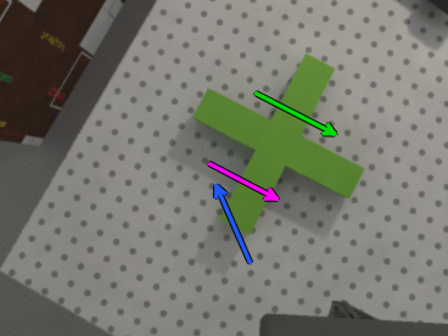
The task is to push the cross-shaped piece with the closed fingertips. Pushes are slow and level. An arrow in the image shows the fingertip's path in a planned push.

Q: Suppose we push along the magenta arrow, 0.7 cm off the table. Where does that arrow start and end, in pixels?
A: From (209, 163) to (276, 198)

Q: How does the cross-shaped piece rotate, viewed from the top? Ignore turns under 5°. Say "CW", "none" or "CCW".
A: CCW
